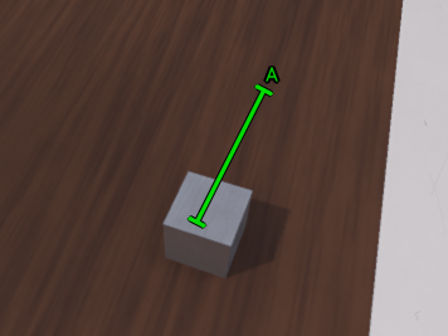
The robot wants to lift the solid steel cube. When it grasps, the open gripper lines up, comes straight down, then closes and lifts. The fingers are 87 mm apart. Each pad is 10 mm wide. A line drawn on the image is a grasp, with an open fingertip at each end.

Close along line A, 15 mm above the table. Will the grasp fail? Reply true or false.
true
